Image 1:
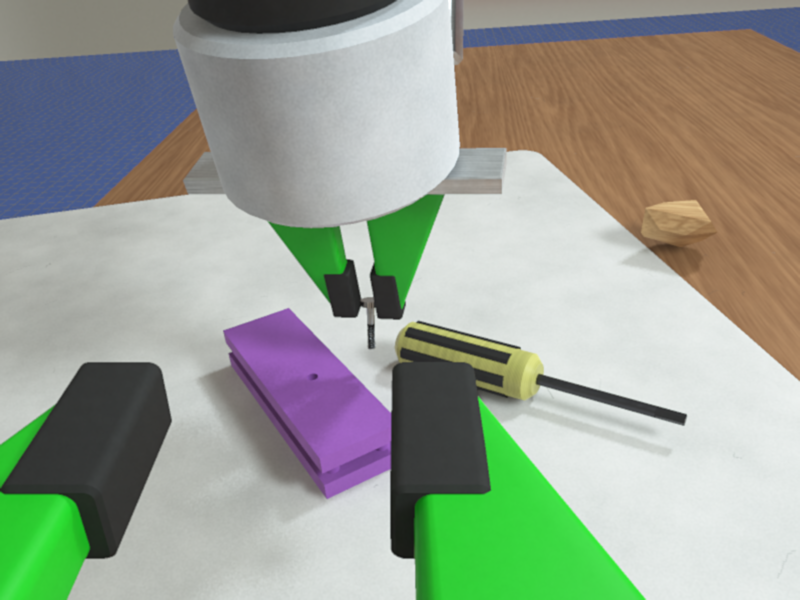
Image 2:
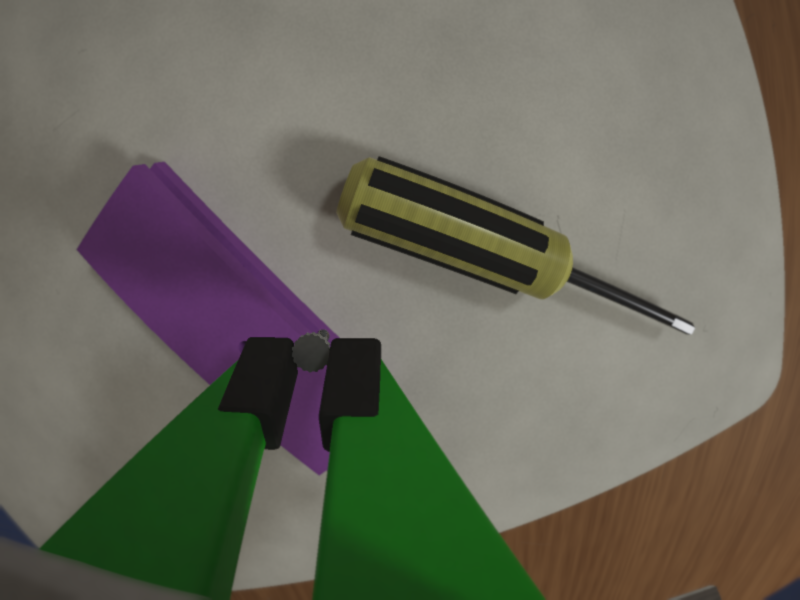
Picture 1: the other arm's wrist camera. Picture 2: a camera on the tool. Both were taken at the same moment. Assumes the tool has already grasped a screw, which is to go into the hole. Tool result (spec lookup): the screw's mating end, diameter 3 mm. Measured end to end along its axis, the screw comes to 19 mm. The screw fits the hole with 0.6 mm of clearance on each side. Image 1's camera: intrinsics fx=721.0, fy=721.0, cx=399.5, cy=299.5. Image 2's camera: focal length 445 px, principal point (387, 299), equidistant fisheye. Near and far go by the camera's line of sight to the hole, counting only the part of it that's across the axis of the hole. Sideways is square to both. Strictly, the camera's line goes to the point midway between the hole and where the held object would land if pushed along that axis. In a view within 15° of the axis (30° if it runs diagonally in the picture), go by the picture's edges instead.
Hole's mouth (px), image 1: (312, 376)
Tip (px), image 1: (371, 348)
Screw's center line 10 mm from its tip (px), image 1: (370, 322)
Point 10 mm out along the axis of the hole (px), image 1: (308, 354)
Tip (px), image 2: (323, 335)
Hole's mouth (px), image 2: (246, 348)
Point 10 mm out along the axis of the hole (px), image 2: (234, 366)
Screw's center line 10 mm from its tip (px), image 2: (317, 344)
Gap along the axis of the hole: 0.90 cm
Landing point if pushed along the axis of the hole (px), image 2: (327, 320)
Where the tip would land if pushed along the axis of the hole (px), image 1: (373, 368)

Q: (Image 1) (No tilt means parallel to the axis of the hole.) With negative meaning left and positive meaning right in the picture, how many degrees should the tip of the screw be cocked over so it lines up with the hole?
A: 5°

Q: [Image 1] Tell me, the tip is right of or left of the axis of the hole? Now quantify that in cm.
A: 2.30 cm right

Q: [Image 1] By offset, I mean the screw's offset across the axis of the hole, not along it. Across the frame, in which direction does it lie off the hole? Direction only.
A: right

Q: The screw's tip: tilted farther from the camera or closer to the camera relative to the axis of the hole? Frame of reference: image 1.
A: Closer

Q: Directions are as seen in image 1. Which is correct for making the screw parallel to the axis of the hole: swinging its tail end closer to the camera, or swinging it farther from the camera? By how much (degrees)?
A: 13 degrees closer

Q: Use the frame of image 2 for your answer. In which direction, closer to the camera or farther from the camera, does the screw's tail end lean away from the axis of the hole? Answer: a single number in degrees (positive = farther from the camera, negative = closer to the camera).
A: -13

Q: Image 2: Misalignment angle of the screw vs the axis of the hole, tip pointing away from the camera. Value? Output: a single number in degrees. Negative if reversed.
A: +13
